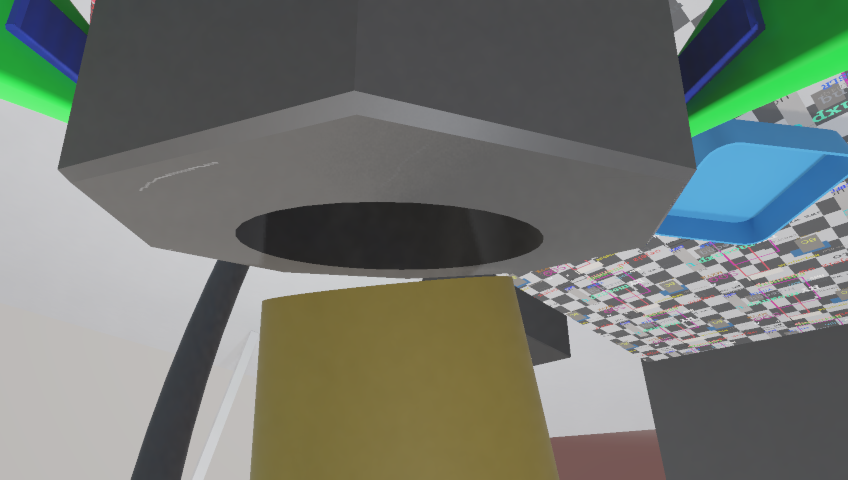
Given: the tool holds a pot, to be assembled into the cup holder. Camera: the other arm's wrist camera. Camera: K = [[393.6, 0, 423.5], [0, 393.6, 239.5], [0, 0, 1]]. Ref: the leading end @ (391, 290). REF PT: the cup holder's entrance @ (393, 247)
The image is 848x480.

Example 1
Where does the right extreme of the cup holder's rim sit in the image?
(533, 250)
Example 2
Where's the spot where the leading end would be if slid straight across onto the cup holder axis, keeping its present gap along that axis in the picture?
(393, 289)
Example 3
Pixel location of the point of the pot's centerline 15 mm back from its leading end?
(398, 379)
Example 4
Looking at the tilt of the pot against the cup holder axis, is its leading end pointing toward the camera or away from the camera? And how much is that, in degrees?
4° toward
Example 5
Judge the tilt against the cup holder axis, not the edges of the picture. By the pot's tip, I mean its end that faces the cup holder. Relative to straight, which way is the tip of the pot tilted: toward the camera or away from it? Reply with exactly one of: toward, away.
toward
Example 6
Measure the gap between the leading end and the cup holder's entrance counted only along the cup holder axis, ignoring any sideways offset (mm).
7.4
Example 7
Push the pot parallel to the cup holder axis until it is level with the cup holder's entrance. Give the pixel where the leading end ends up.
(391, 248)
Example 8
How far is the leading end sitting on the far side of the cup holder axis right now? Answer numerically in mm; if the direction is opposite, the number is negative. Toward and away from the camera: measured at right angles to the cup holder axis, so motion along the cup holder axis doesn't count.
0.6
